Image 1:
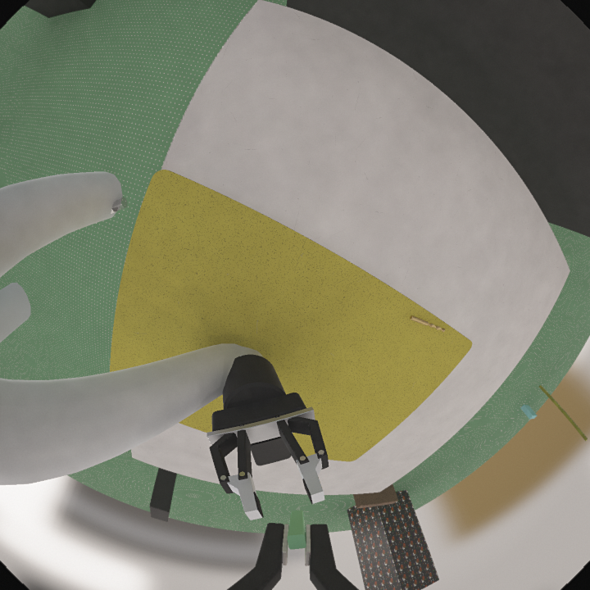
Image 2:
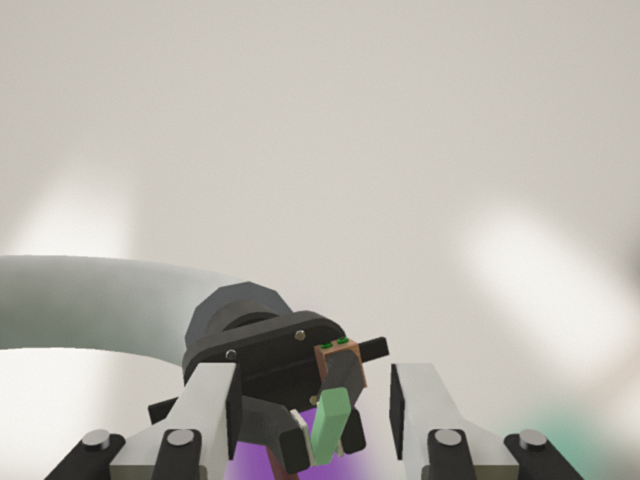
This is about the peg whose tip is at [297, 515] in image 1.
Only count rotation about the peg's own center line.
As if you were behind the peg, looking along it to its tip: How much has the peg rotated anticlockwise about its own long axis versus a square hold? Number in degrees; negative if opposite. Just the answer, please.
9
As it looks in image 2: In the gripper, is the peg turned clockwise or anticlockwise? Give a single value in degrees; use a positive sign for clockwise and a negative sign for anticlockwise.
9
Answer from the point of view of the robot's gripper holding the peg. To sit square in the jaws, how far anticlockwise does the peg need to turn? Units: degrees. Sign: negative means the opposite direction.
-9
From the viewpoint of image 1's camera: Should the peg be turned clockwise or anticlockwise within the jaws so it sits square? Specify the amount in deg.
clockwise, 9°
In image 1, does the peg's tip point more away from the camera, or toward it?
away
